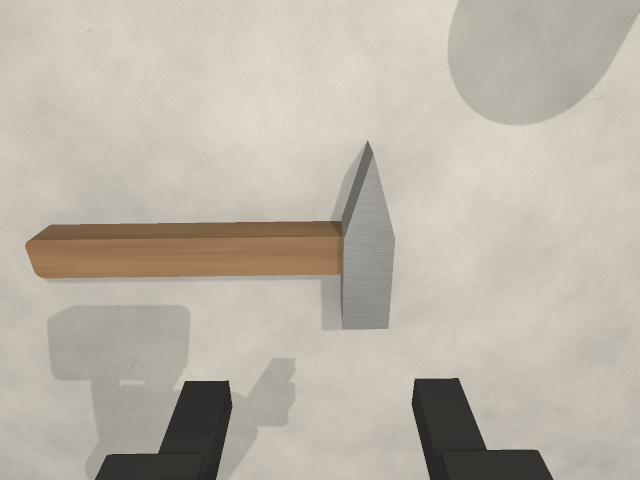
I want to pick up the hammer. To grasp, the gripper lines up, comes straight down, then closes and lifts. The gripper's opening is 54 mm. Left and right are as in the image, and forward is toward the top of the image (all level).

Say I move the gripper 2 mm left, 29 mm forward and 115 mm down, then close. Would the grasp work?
No.

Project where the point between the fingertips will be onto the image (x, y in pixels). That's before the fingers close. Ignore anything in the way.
[316, 174]

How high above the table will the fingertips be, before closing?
5 mm

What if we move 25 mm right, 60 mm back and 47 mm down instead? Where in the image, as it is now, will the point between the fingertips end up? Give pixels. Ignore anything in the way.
[374, 406]

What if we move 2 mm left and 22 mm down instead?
[316, 341]

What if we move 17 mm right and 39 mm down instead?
[364, 311]

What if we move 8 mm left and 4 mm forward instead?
[294, 380]

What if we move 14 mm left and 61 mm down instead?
[288, 280]

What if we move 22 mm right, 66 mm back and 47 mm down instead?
[367, 416]
